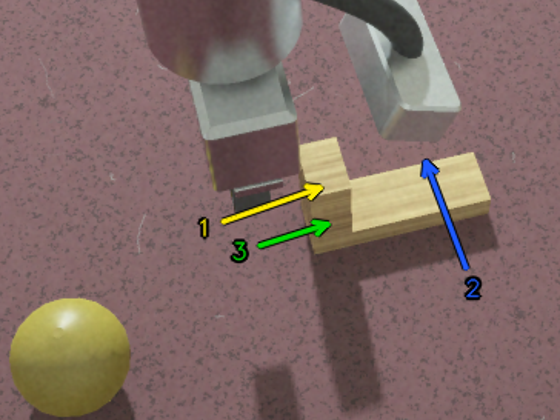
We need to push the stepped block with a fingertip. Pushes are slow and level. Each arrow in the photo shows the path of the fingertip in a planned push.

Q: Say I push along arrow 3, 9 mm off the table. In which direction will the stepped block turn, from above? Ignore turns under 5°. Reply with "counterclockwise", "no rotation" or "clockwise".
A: no rotation

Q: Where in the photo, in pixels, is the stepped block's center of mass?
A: (368, 197)

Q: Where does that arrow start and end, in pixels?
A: From (259, 245) to (327, 224)
